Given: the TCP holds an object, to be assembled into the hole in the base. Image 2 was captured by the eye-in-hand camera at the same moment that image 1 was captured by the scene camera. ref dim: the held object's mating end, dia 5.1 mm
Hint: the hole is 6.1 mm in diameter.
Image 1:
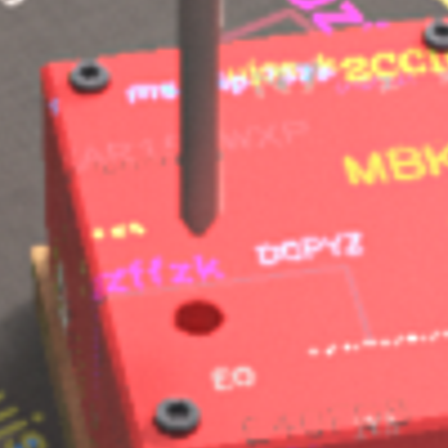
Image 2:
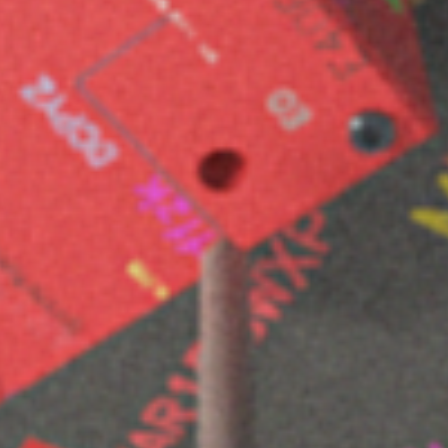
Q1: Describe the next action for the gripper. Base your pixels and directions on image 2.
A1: It's lined up and straight, so slide it straight in.
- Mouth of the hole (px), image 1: (197, 317)
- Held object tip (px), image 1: (198, 232)
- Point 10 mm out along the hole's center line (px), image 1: (198, 254)
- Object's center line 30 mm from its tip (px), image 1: (199, 26)
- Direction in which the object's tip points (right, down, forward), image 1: [0.00, 0.76, 0.65]
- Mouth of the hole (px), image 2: (223, 171)
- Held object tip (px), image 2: (225, 244)
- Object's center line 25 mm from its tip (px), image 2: (227, 409)
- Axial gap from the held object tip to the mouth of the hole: 13.5 mm
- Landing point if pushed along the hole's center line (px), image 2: (224, 171)
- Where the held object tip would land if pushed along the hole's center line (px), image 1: (197, 317)
